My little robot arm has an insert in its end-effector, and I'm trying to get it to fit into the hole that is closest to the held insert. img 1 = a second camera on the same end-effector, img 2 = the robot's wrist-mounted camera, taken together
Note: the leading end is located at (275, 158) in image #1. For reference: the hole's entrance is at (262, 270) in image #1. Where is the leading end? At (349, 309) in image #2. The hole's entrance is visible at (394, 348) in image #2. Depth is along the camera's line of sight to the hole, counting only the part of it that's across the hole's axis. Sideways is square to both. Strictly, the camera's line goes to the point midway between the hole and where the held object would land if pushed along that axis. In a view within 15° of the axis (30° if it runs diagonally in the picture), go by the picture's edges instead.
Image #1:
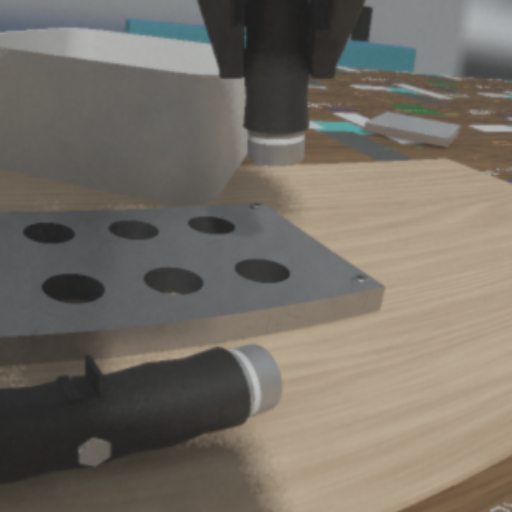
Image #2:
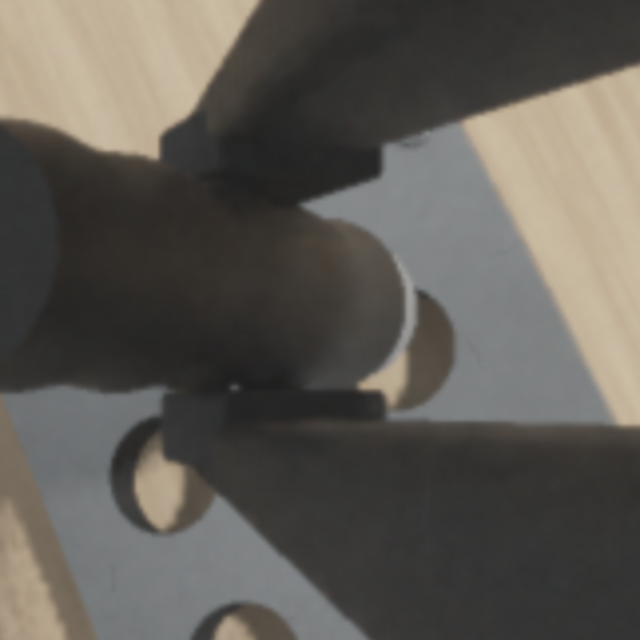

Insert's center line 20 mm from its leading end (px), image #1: (276, 84)
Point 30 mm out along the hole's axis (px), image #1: (276, 173)
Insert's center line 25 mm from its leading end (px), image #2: (265, 296)
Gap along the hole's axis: 35.8 mm
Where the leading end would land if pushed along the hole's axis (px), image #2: (436, 356)
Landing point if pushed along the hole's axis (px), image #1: (259, 278)
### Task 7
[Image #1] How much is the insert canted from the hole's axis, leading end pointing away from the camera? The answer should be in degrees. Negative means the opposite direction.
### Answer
1
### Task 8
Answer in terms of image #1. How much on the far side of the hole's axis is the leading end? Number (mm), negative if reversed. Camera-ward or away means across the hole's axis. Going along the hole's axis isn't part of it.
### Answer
-5.6
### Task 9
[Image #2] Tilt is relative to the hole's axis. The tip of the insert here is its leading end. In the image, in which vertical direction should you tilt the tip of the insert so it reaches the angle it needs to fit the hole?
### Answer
Down
